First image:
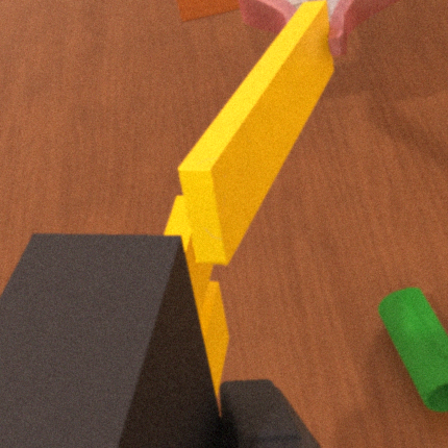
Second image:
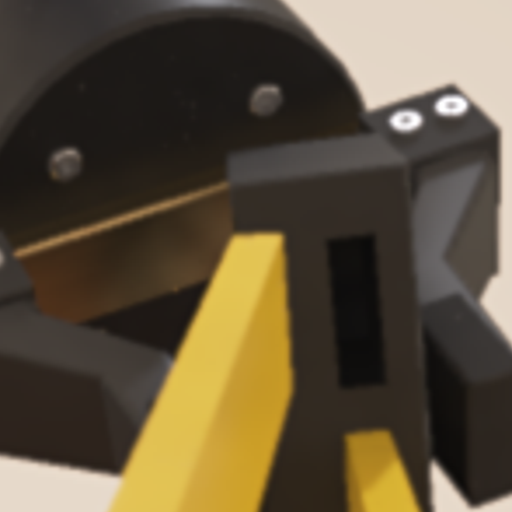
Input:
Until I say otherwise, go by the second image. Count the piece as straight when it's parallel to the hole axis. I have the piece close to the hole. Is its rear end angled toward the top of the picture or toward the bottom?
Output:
Bottom
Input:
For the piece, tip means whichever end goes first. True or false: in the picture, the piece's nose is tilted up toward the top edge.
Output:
True
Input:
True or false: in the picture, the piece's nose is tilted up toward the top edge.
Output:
True
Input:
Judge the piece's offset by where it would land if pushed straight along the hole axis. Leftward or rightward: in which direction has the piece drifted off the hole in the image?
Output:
Leftward
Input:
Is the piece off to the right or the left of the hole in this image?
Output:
The left
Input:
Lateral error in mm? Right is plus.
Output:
-12.8 mm
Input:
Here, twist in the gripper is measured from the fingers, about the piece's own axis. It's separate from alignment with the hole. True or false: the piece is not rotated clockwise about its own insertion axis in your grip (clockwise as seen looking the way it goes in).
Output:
True
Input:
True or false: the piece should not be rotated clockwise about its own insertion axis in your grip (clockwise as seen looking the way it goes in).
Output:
False
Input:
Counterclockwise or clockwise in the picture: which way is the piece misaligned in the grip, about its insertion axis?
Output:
counterclockwise
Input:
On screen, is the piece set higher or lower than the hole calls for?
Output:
higher
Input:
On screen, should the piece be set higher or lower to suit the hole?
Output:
lower
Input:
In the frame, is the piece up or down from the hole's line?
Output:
It's up from the line in the frame.
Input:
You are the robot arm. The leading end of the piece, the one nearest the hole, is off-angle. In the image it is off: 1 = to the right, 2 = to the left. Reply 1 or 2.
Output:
1
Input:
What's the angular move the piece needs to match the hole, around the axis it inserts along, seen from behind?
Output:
2.4 degrees counterclockwise
